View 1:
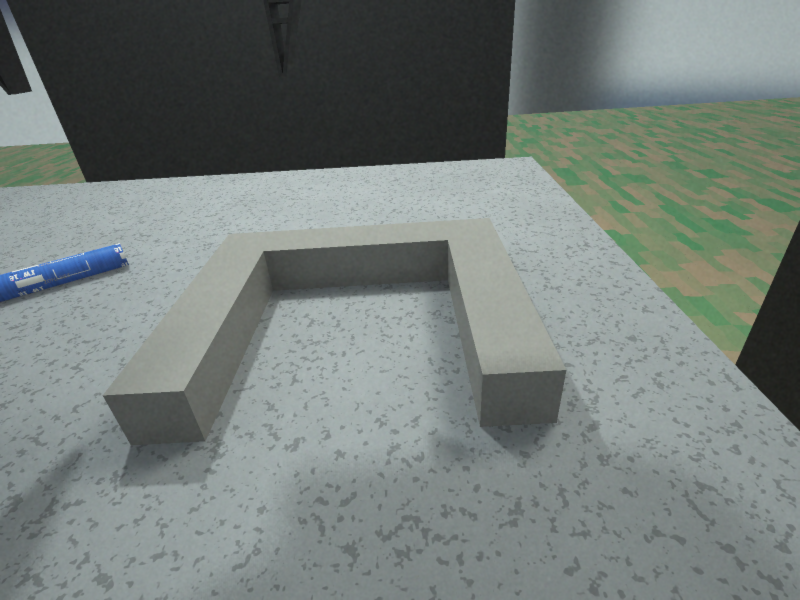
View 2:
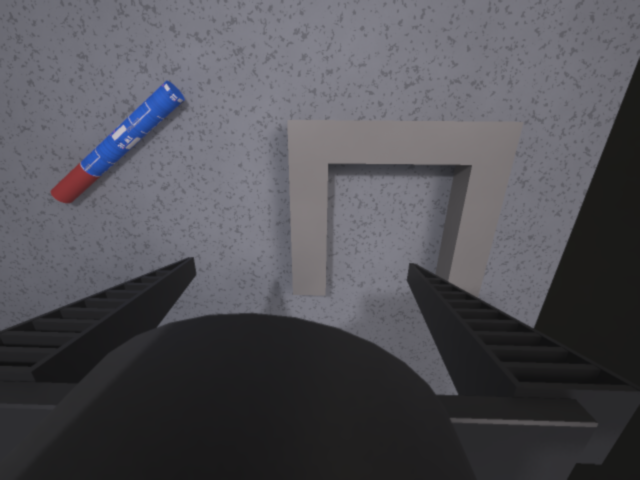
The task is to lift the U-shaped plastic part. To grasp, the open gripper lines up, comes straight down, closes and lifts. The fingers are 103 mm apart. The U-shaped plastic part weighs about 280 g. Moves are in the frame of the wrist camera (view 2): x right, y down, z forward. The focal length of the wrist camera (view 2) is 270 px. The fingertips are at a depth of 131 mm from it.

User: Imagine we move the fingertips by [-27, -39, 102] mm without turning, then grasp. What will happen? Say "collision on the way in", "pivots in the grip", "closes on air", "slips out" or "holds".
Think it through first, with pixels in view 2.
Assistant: Open fingertips: [218, 209] and [338, 212]
Their height above the table: 11 mm
Way in: clear.
The fingers overlap it by 16 mm from their tips.
Width at the pads: 29 mm
Once gripped, the pads press on it head-on.
Weight: about 280 g
Center of mass: [391, 196], 70 mm horizontally from the middle of where it's gripped
The pads can hold that.
Answer: holds
